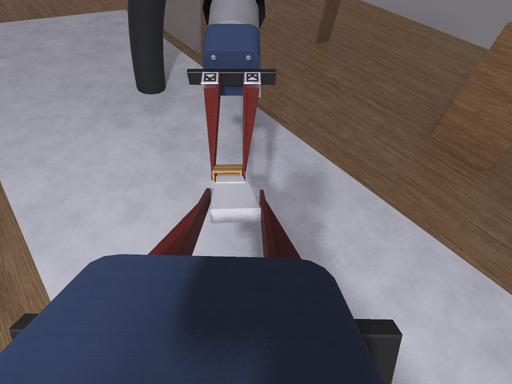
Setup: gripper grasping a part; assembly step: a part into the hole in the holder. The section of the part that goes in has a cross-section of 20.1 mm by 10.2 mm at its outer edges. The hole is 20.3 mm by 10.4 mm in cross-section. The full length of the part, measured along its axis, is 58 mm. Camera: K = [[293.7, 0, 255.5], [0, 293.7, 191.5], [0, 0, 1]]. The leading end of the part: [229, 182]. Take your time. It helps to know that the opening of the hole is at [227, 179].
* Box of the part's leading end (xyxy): [216, 175, 242, 188]
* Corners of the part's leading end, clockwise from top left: [216, 176], [242, 175], [241, 188], [216, 188]
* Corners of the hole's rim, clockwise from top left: [214, 172], [240, 172], [240, 185], [214, 185]
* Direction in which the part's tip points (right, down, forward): [-0.15, -0.36, 0.92]
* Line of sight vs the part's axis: 20°
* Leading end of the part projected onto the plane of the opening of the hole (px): [230, 178]
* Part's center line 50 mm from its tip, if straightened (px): [223, 204]
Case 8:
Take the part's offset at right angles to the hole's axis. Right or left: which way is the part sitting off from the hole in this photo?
right
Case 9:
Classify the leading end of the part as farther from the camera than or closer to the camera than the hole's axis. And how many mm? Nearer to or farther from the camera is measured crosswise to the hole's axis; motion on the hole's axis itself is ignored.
Closer, 1.7 mm
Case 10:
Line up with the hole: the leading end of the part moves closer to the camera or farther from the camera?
Farther
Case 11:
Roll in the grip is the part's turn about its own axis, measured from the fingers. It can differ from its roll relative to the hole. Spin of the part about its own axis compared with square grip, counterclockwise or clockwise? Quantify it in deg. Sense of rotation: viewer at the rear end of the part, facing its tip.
0°
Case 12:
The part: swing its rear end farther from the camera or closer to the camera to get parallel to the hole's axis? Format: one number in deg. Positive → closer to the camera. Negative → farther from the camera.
+2
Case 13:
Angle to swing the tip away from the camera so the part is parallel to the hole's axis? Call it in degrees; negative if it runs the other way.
+2
